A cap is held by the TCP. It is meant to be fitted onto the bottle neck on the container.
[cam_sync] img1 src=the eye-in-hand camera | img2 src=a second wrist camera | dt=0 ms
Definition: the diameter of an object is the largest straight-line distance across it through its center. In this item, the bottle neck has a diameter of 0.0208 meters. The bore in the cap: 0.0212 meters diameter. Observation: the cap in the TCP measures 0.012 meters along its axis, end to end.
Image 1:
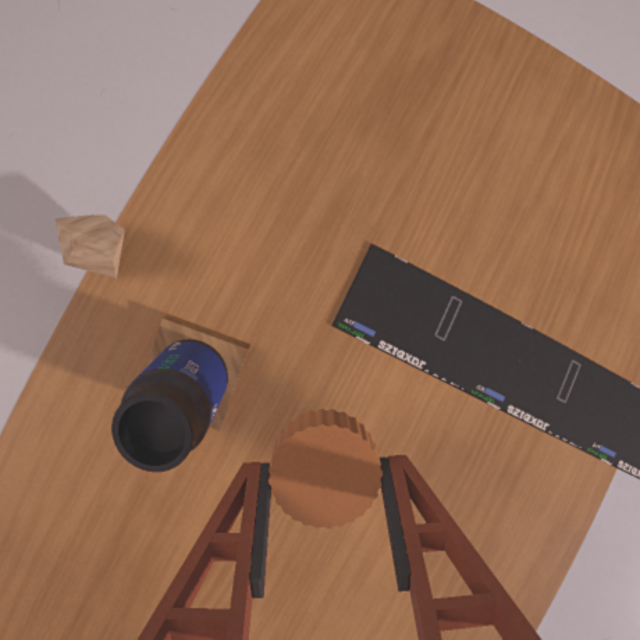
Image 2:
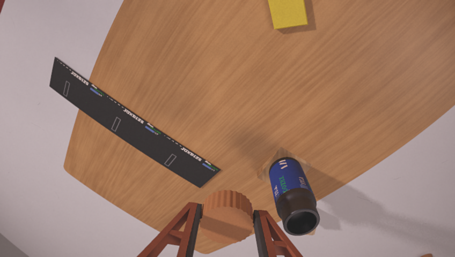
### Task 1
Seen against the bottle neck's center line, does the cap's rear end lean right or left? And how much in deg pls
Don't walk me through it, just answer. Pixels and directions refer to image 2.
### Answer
0°
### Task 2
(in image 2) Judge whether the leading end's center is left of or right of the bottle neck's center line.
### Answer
left
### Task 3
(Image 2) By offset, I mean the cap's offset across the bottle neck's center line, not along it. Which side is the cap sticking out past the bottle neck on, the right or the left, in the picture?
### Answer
left
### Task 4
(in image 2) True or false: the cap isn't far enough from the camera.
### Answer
True
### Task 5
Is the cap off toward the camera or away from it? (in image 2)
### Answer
toward
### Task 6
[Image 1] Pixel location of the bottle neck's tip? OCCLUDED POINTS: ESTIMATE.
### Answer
x=151, y=433
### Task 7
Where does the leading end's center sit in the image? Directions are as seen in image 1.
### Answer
x=324, y=458
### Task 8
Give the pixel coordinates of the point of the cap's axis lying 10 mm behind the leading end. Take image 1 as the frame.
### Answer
x=325, y=474
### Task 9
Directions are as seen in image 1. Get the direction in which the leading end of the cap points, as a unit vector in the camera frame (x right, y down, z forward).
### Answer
[0.00, -0.13, 0.99]
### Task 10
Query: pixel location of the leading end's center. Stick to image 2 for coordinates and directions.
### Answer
x=227, y=209
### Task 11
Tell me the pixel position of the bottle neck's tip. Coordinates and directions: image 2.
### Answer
x=301, y=223
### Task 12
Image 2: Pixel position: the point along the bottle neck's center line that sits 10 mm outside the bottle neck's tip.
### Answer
x=305, y=236
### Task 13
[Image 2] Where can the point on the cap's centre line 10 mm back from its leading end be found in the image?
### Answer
x=226, y=223
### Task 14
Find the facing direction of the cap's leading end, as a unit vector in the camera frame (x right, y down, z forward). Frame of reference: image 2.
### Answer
[0.03, -0.39, 0.92]
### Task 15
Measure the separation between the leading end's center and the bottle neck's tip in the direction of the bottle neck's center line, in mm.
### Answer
2
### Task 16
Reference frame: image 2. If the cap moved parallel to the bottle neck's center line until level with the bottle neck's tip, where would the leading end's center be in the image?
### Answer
x=227, y=207
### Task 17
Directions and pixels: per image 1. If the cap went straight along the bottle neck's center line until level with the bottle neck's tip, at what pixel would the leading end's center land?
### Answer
x=324, y=456
